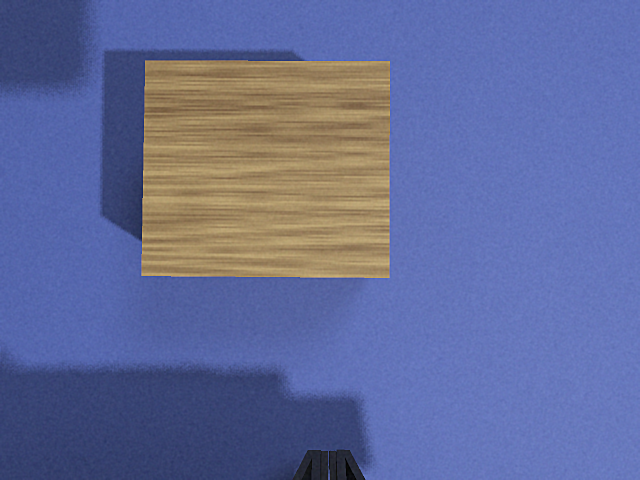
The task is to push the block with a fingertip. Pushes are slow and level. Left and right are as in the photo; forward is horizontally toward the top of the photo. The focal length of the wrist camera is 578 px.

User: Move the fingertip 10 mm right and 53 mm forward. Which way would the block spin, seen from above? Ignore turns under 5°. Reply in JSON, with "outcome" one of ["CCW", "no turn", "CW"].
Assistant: {"outcome": "CCW"}

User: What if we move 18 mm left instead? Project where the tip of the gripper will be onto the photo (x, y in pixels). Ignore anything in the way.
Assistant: (241, 458)

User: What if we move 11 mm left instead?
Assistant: (274, 458)
